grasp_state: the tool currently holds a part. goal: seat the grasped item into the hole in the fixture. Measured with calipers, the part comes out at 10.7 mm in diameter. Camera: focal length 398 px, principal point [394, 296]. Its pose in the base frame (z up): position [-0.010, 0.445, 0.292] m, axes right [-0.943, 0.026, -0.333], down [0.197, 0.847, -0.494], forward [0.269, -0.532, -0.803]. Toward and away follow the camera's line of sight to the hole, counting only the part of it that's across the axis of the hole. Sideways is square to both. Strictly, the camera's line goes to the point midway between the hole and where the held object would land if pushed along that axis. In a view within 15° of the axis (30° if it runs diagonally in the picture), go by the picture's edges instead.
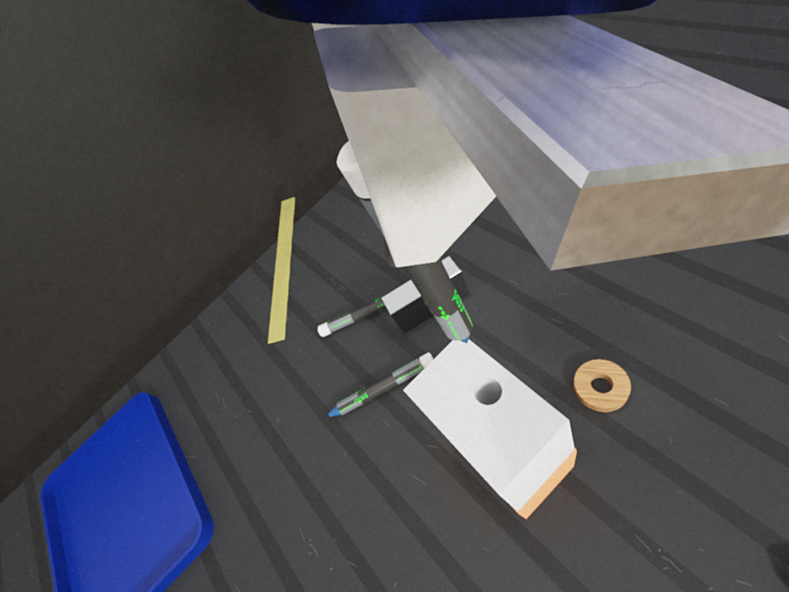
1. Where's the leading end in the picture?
[466, 342]
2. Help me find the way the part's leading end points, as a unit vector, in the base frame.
[-0.04, 0.01, -1.00]
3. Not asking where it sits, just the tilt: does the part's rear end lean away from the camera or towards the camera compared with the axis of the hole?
Towards
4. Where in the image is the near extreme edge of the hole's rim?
[494, 403]
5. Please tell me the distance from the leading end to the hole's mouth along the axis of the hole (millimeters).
44 mm
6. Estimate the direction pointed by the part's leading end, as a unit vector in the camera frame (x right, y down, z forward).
[0.37, 0.50, 0.78]
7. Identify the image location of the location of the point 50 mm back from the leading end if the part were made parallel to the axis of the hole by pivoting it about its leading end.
[425, 267]
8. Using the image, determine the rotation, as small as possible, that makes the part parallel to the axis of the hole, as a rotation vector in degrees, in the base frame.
[3, 1, 0]
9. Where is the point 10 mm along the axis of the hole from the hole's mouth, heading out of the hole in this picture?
[483, 383]
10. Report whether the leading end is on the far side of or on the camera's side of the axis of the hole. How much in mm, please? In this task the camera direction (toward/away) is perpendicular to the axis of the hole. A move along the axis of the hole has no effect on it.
Far side, 3 mm
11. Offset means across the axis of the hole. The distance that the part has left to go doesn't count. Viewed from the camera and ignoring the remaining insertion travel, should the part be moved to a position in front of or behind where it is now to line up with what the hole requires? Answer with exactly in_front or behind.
in_front
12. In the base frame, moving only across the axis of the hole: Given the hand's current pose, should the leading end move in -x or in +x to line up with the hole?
+x
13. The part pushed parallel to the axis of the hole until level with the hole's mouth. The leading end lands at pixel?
[489, 383]
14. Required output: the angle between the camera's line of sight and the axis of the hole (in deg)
23°
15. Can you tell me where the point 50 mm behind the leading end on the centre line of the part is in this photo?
[428, 274]
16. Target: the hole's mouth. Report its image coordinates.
[487, 391]
